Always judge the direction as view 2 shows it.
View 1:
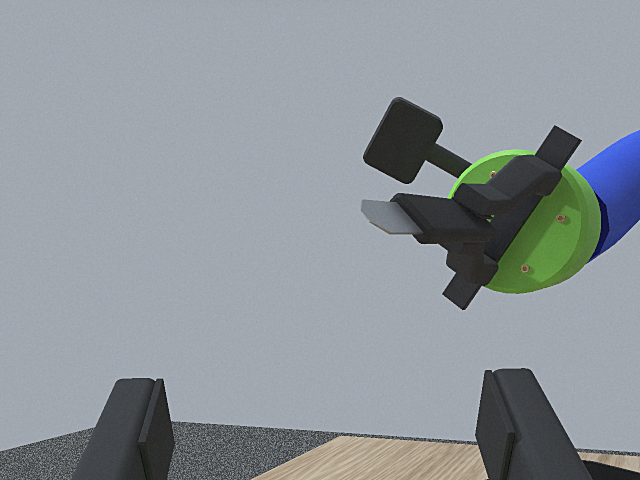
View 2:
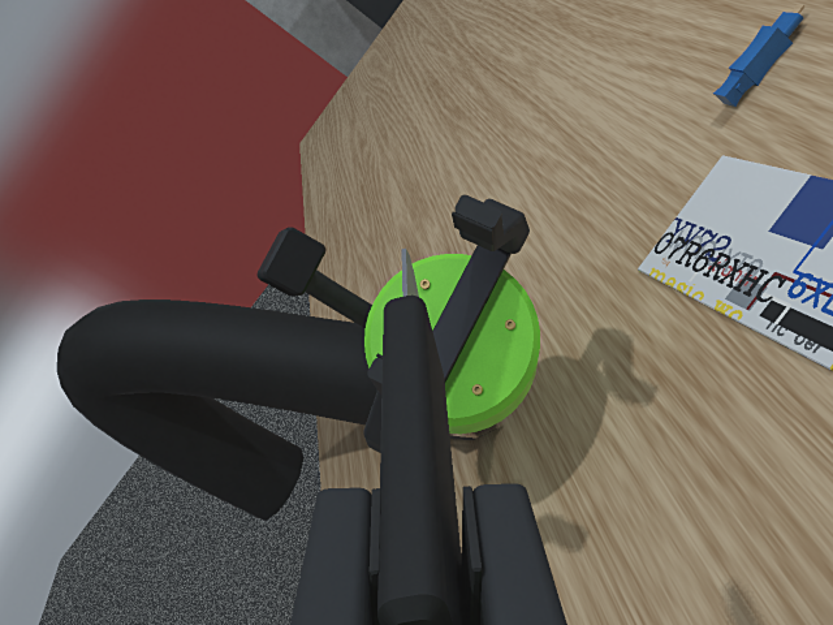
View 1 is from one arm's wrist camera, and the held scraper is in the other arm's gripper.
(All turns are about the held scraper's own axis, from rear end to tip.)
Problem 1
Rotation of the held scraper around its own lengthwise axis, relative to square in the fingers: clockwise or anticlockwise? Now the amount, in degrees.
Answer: anticlockwise, 12 degrees
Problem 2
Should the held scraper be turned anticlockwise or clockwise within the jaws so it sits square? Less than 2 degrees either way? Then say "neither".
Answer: clockwise
